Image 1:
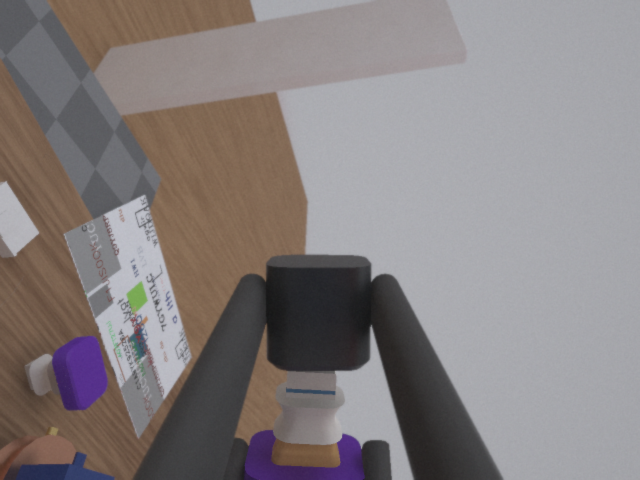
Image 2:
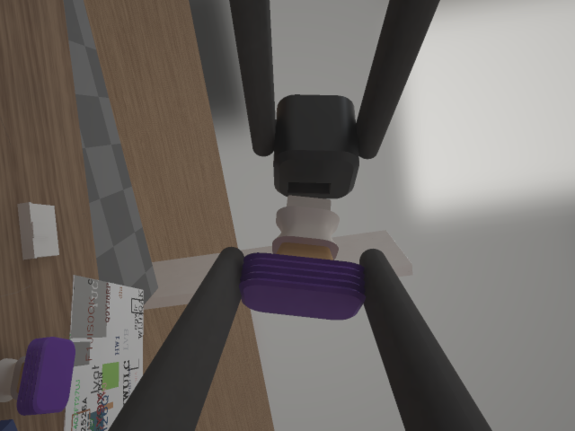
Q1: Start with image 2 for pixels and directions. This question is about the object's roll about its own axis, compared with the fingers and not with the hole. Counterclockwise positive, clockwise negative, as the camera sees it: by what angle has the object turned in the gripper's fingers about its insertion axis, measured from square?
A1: -4°
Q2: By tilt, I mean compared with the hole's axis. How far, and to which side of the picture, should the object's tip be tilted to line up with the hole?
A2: 4° to the left
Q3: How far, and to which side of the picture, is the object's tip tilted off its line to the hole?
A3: 4° to the right
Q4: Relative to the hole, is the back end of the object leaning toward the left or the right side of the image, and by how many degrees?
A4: Toward the left side, 4 degrees
